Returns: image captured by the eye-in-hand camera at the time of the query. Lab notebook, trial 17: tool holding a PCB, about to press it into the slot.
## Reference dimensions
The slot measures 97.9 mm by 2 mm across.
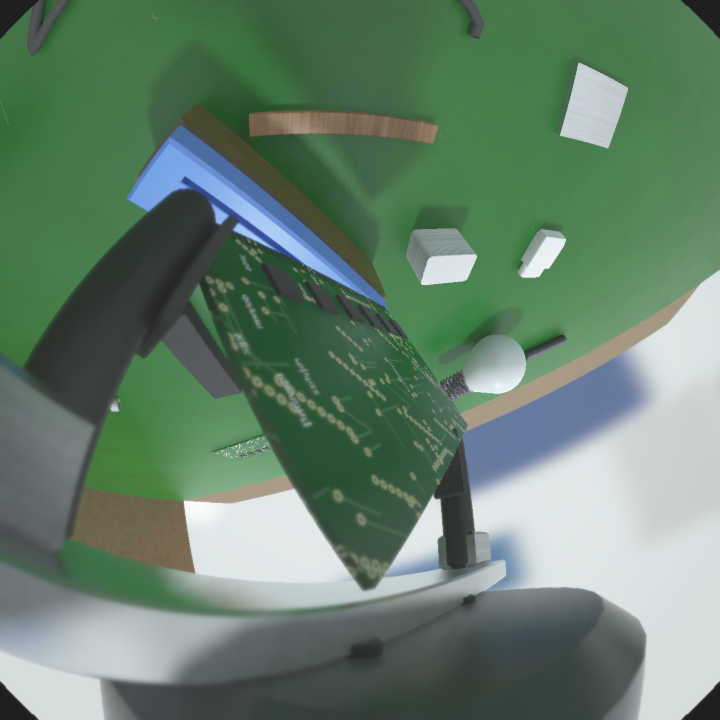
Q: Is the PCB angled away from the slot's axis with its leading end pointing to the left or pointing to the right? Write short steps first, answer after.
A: Leading end at [324, 277]
50 mm back along its center line: [424, 425]
If it were straight, that would be at [370, 444]
The difference has a component of 63.3 px to the right
At about 4.37 px/mm, that's 63.3 / 4.37 = 14.5 mm
Its tail end leans asin(14.5 / 50) = 17° that way, so its leading end points to the left
Answer: left
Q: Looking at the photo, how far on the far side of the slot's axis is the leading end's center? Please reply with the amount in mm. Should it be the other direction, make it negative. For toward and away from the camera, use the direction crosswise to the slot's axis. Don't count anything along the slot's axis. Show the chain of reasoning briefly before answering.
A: Leading end at [324, 277], slot at [299, 264]
Gap along the axis ≈ 16.1 mm
Pushed straight in, it lands at [315, 245]
Its miss has a component of 15.1 px nearer to the camera
Scale that way ≈ 2.26 px/mm
Offset = 15.1 / 2.26 = 6.7 mm
Answer: -6.7
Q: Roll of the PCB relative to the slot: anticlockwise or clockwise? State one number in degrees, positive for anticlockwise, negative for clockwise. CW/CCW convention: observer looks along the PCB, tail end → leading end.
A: 1
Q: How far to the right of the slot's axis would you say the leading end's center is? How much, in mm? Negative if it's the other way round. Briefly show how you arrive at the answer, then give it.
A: Leading end at [324, 277], slot at [299, 264]
Gap along the axis ≈ 16.1 mm
Pushed straight in, it lands at [315, 245]
Its miss has a component of 19.7 px to the right
Scale that way ≈ 2.98 px/mm
Offset = 19.7 / 2.98 = 6.6 mm
Answer: 6.6
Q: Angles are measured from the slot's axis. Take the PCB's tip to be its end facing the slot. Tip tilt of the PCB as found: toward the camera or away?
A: As found, the tip is tilted 11° toward the camera.
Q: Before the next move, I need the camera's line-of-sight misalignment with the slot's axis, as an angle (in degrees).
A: 41
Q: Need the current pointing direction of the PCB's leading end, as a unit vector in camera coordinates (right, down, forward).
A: [-0.53, -0.80, 0.28]
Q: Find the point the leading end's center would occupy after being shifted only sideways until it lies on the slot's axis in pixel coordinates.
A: [306, 297]
